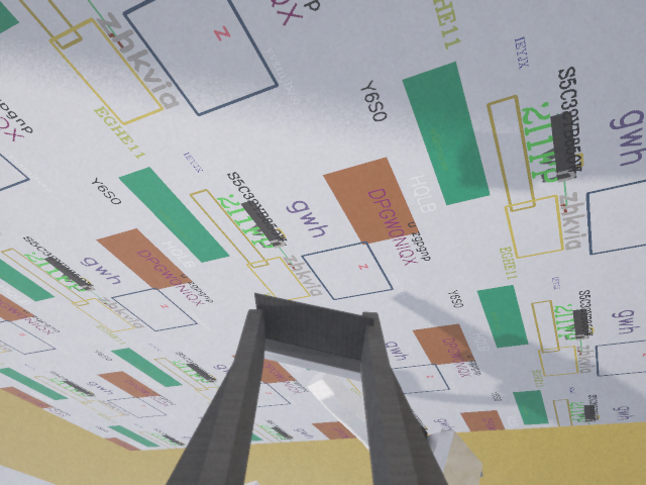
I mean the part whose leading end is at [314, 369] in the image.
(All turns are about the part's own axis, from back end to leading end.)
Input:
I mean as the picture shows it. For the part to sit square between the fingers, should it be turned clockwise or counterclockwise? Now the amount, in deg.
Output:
15° counterclockwise
